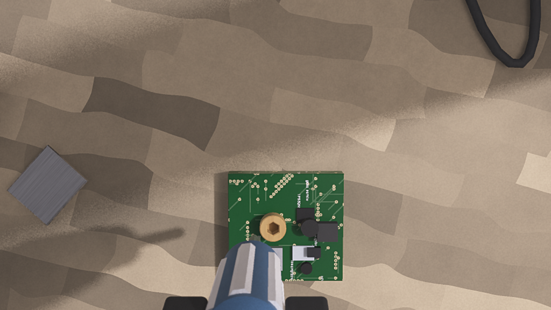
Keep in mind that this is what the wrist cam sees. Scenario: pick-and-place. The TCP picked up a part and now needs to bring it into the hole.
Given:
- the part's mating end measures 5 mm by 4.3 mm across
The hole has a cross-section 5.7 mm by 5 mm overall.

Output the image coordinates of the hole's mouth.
(272, 228)
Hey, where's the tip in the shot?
(254, 240)
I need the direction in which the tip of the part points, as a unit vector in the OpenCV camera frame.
[-0.01, -0.11, 0.99]
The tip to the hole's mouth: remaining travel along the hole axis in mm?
Can't tell exactly from nearly end-on: probably 22 to 47 mm. A look from the side would settle it.
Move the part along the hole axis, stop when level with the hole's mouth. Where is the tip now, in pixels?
(257, 222)
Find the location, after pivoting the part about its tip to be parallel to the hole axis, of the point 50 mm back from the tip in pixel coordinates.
(248, 285)
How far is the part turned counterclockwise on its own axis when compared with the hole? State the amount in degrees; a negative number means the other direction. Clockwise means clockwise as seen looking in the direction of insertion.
0.0
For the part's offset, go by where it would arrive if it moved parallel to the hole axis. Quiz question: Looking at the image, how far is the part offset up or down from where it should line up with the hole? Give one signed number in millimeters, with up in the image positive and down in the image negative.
+2.6 mm
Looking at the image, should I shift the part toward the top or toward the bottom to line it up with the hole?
Shift it toward the bottom of the image.
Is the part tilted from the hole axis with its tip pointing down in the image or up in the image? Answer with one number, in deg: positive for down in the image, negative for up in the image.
-0.1
